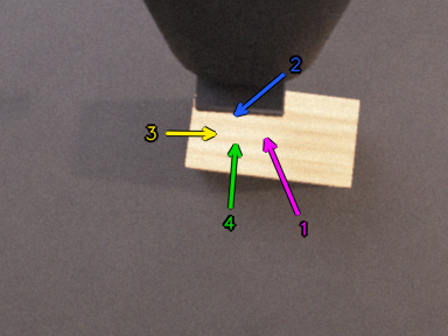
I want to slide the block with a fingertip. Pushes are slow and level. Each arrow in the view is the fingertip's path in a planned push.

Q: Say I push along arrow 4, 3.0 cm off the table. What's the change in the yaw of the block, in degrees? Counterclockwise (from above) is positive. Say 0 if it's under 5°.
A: -25
